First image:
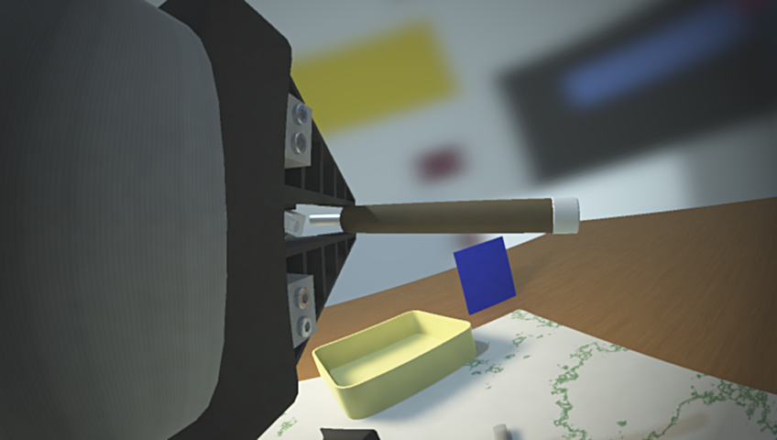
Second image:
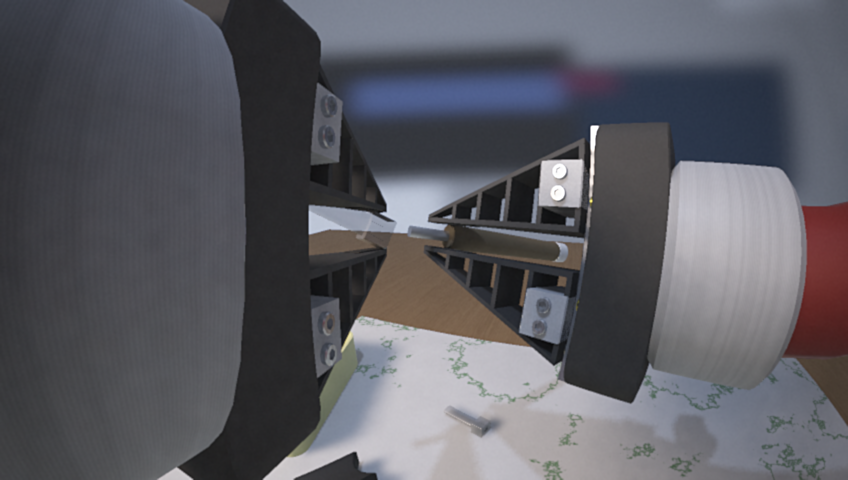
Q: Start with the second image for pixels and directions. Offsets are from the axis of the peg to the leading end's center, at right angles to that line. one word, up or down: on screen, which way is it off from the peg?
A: down

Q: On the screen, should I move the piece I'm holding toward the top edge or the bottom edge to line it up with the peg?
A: top

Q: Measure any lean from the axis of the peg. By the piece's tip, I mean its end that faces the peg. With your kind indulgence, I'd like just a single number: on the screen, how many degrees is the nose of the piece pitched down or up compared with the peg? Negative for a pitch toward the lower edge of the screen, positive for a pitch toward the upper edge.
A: -17.1°

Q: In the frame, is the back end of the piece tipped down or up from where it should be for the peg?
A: up
